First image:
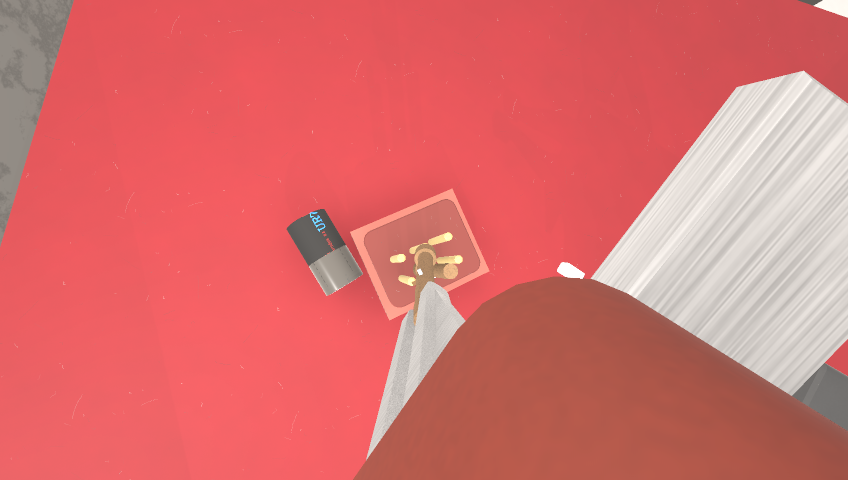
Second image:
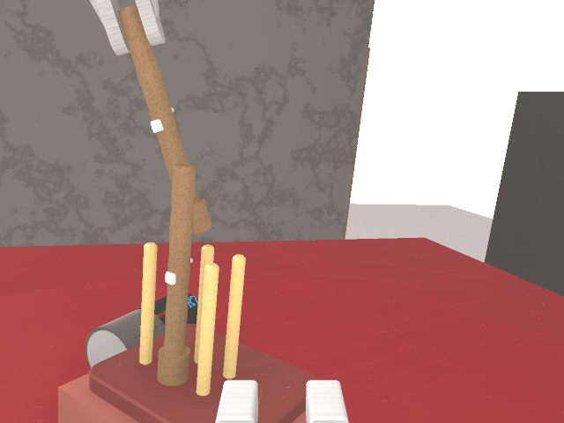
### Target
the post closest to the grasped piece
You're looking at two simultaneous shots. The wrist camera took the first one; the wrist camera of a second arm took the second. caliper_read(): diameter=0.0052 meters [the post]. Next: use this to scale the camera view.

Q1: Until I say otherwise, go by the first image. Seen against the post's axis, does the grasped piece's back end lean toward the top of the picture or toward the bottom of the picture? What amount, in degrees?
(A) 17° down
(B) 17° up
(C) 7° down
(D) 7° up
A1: A

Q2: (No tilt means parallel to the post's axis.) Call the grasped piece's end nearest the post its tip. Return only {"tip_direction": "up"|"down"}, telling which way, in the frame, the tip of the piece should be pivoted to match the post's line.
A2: {"tip_direction": "down"}

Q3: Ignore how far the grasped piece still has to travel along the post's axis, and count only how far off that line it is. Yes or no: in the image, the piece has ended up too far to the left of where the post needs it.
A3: Yes

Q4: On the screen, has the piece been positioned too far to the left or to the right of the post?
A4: It has been positioned too far to the left.

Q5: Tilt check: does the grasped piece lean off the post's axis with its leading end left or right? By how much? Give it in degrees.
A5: right, 11°

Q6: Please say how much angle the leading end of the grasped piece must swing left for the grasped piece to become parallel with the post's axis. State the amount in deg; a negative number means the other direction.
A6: 11

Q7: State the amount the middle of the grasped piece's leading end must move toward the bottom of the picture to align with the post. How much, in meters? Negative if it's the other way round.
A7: -0.0043

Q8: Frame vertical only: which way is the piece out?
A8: Toward the bottom
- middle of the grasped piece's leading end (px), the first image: (425, 253)
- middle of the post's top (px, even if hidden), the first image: (425, 247)
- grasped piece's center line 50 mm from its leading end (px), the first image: (425, 283)
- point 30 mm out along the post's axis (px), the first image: (436, 244)
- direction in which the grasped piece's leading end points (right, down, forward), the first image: [0.02, -0.21, 0.98]
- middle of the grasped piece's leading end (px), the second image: (198, 231)
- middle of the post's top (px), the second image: (208, 245)
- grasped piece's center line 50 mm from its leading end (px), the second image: (159, 108)
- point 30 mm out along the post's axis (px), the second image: (213, 173)
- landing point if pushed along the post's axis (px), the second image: (197, 245)
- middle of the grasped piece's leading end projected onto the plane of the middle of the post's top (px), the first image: (423, 253)
